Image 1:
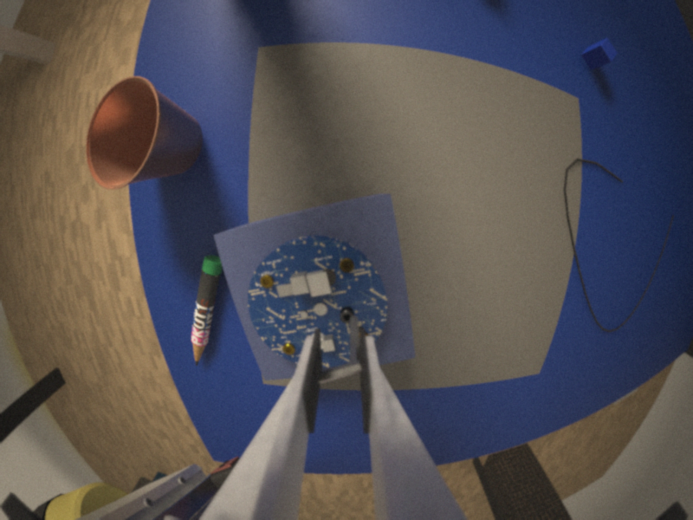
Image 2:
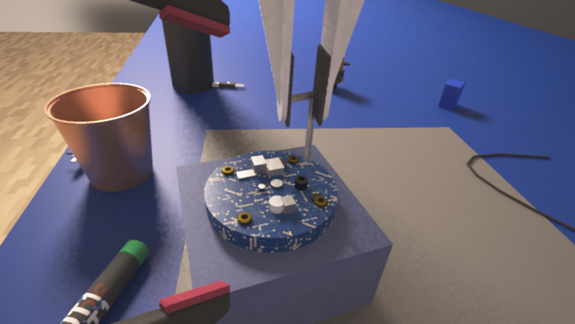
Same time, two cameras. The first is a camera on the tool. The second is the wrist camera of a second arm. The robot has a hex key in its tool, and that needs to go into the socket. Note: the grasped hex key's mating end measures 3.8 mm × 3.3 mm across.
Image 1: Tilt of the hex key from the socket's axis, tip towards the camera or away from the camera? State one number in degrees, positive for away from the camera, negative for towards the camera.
1

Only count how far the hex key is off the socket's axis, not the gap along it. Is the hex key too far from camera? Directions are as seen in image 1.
No

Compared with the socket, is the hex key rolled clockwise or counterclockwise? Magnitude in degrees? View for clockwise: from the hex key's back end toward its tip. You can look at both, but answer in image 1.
Can't tell exactly from this view: somewhere between 3° counterclockwise and 36° counterclockwise. A closer look or another angle would help.
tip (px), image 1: (353, 319)
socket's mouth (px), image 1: (347, 317)
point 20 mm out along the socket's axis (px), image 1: (346, 338)
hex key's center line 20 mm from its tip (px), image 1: (354, 341)
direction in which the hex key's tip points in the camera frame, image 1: [0.01, -0.22, 0.97]
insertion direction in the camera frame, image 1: [0.01, -0.24, 0.97]
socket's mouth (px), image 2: (301, 178)
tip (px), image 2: (307, 160)
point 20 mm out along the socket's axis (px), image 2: (304, 147)
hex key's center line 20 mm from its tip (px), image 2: (310, 126)
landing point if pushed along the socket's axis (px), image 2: (305, 174)
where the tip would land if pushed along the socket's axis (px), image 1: (353, 310)
